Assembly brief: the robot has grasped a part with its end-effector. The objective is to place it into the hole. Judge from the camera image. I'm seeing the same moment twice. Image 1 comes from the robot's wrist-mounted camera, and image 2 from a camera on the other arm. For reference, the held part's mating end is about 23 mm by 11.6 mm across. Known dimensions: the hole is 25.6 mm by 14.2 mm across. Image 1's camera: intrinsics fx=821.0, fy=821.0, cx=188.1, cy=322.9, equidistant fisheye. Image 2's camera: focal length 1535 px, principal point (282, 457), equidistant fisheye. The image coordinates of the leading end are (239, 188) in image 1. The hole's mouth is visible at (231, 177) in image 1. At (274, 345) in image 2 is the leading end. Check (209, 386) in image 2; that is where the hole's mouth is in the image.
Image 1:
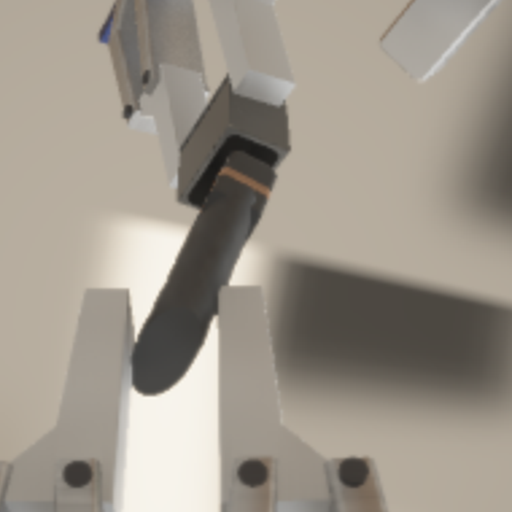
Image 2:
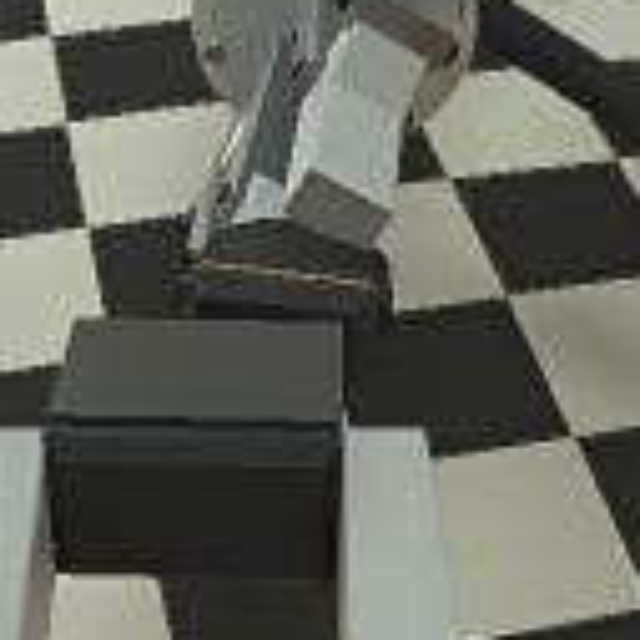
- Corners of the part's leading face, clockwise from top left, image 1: (237, 149), (274, 168), (241, 225), (206, 207)
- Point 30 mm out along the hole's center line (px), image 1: (232, 267)
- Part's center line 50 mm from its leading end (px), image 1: (175, 329)
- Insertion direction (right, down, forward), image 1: [0.03, -0.78, 0.62]
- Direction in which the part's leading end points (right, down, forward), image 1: [0.28, -0.64, 0.71]
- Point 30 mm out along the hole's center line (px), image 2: (226, 256)
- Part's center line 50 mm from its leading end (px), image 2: (296, 263)
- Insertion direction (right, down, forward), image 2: [-0.03, 0.58, -0.82]
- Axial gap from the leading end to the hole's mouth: 1.1 cm
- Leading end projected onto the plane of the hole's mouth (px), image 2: (270, 399)
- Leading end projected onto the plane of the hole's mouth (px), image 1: (239, 157)
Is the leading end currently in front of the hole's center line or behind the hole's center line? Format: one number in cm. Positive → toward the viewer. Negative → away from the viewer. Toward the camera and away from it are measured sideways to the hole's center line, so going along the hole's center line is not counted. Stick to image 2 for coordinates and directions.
-0.1
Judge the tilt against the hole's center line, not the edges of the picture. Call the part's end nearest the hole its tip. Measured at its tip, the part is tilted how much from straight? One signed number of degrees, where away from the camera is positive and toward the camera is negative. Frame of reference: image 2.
-17°
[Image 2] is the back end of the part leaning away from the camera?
yes
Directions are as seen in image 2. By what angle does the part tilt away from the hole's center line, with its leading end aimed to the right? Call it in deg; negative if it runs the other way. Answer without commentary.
-3
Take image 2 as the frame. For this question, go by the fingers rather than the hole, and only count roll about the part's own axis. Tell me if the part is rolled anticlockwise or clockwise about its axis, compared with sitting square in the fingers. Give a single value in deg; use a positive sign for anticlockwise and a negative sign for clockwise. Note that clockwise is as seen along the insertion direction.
-24
